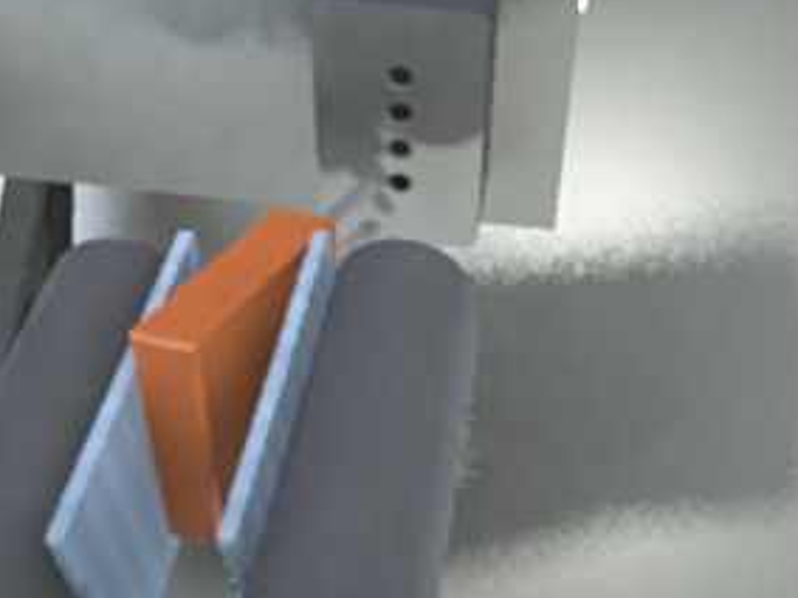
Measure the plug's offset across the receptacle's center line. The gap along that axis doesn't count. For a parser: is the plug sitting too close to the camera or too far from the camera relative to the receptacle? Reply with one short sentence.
It is too far from the camera.

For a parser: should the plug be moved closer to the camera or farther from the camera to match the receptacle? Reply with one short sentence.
It should be moved closer to the camera.

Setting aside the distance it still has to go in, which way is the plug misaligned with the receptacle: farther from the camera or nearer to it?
Farther

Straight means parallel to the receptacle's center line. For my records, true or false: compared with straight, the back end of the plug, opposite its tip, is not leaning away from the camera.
True

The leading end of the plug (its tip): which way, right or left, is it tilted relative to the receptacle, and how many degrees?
Right, 20°

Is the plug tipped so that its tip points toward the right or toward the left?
Its tip points toward the right.

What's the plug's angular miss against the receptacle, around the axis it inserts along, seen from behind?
8 degrees counterclockwise

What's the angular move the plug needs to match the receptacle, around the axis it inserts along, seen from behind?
8 degrees clockwise

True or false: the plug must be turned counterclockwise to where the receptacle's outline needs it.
False
